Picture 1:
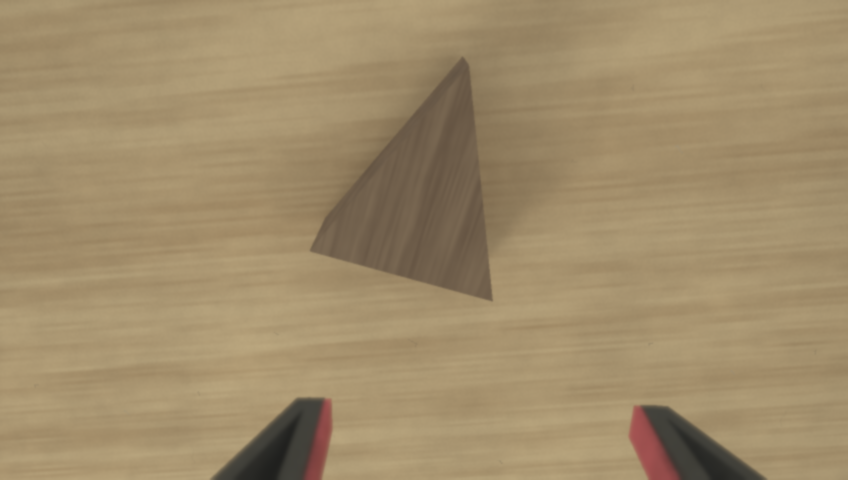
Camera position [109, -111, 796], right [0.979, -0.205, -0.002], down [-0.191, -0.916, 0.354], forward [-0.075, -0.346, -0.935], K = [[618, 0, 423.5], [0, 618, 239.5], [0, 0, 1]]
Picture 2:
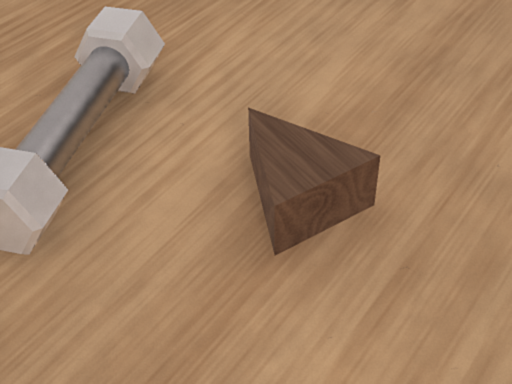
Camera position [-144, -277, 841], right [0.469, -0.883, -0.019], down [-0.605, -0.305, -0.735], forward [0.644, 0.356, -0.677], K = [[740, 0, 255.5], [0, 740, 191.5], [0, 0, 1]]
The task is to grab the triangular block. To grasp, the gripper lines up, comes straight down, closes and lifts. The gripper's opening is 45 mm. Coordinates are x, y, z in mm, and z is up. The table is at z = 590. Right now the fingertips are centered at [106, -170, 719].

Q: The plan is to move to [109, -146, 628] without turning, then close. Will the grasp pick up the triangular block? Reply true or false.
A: false
